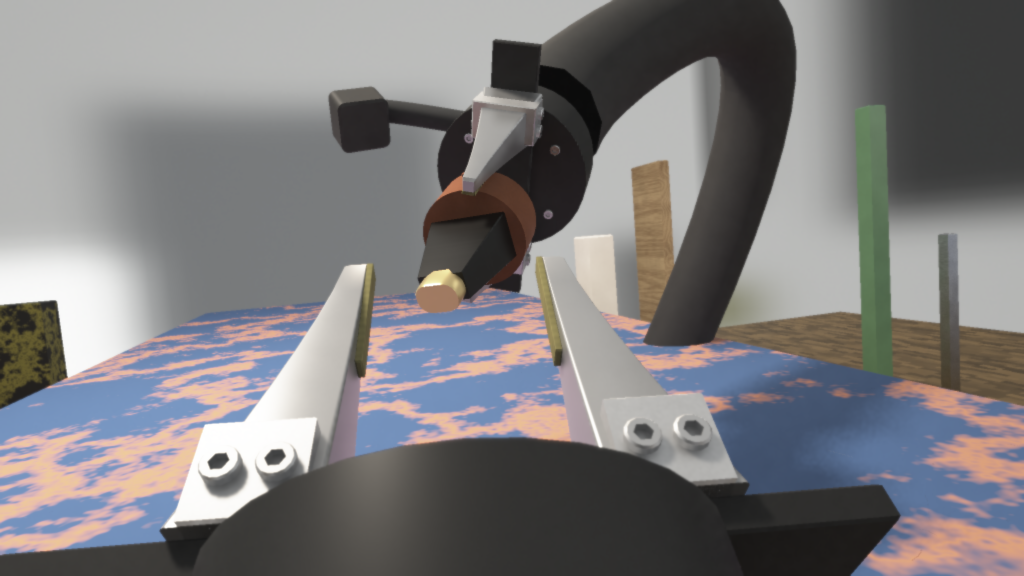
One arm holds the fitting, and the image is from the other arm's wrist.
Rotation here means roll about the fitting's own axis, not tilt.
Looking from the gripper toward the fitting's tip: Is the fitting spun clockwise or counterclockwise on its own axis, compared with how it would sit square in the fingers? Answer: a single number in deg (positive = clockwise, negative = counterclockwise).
19
